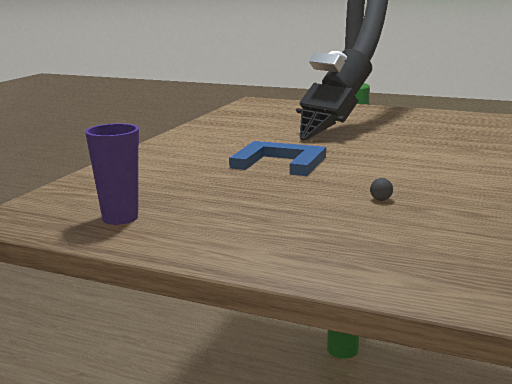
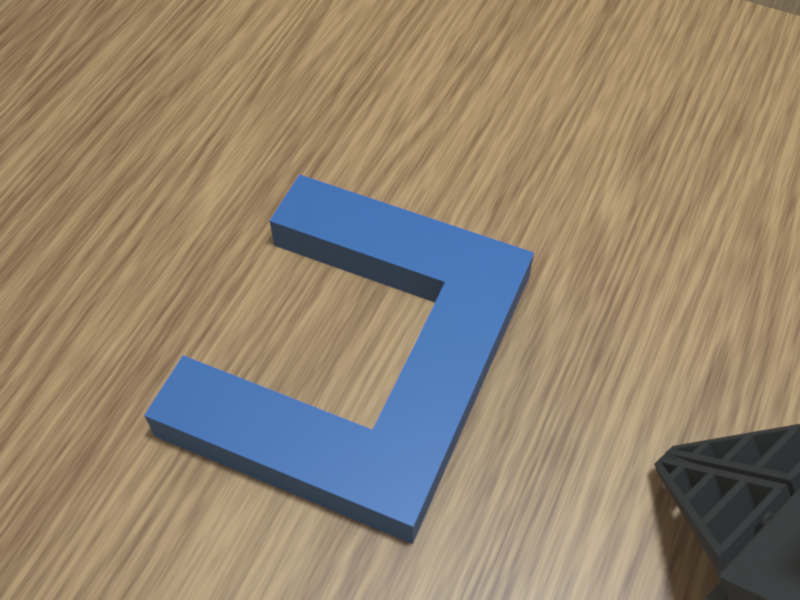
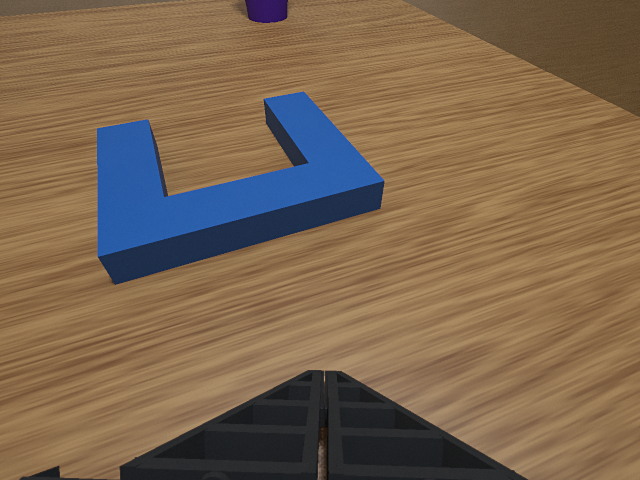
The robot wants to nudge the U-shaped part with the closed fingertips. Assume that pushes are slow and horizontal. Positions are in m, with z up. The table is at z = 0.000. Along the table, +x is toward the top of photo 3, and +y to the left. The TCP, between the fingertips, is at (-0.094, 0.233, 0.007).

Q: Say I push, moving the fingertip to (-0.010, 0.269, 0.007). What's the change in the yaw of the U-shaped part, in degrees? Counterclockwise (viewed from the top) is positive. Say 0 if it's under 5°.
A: 0
